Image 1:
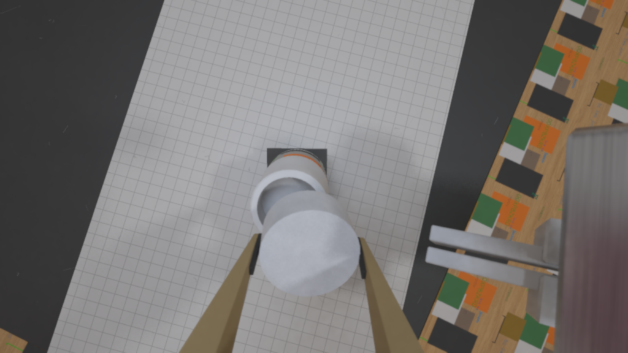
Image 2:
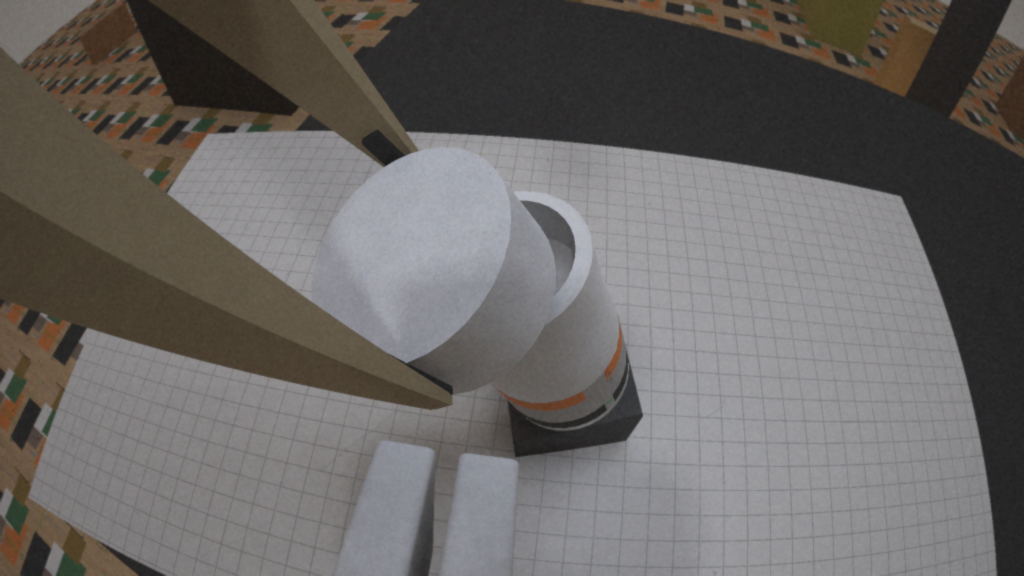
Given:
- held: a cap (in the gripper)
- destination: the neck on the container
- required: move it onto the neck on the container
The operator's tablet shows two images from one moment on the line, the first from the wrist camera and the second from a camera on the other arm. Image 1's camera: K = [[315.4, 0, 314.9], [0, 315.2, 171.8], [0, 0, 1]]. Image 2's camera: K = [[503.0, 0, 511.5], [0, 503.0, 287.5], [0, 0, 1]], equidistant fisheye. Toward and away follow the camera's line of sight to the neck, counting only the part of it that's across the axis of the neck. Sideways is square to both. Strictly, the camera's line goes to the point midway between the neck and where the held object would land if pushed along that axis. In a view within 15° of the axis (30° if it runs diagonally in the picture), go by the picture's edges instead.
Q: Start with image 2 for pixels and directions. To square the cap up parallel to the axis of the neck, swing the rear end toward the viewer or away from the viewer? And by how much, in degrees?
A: away, 2°
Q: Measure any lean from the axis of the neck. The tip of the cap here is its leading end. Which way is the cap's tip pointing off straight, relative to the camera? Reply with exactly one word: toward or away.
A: away
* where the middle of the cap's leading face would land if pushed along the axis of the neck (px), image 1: (307, 227)
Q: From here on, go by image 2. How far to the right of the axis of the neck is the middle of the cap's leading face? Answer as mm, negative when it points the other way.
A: -15.2
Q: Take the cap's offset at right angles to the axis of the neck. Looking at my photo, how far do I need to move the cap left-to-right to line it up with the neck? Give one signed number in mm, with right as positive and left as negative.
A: +15.2 mm
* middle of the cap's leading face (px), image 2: (457, 292)
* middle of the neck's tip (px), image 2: (503, 257)
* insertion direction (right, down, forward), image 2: [0.30, 0.50, 0.81]
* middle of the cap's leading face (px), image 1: (307, 230)
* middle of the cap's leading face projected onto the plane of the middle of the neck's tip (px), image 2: (466, 303)
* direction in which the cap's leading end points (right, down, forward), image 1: [-0.09, -0.34, 0.94]
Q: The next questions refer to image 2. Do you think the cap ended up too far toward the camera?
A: Yes
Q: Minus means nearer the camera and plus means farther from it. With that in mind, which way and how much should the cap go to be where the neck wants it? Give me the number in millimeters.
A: +6.2 mm
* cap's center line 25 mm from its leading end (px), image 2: (400, 249)
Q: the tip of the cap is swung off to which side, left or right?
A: right
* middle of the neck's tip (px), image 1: (289, 208)
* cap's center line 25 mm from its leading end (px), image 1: (310, 254)
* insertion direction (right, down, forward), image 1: [0.00, -0.20, 0.98]
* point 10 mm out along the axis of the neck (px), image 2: (491, 236)
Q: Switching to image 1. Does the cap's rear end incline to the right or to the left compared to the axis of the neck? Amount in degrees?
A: right, 6°
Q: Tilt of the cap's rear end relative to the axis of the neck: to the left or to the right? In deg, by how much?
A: right, 6°
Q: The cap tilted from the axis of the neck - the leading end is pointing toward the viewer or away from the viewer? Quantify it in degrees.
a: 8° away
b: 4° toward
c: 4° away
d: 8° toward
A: d
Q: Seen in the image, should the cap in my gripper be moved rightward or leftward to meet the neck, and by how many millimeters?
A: Leftward, 12.8 mm
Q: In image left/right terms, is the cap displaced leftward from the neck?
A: No
